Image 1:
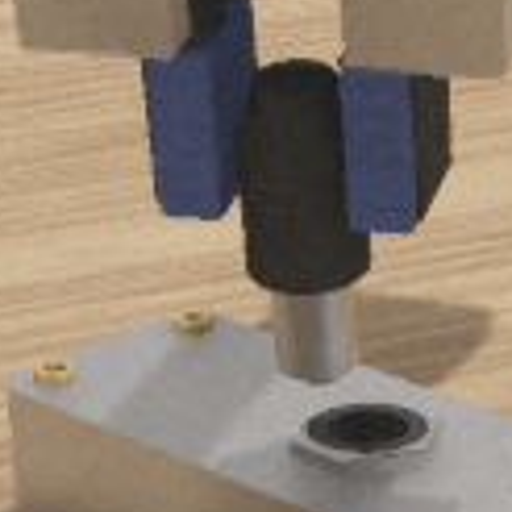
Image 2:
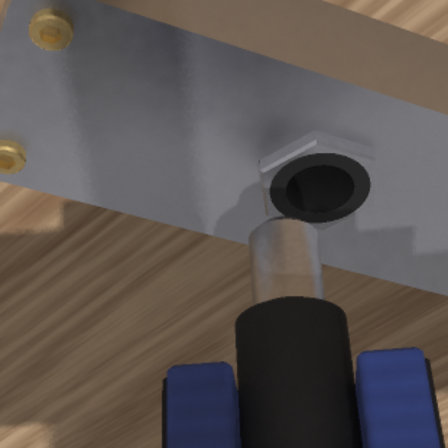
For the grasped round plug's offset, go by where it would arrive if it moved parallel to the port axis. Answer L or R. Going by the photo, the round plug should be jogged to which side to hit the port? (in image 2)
R
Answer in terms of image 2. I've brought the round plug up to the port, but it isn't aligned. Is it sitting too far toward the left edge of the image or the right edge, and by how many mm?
The left edge, 5.7 mm
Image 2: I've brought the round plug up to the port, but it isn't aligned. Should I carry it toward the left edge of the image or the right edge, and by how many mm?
The right edge, 5.7 mm
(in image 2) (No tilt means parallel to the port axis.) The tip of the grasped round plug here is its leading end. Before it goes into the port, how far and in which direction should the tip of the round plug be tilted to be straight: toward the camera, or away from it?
9° away from the camera
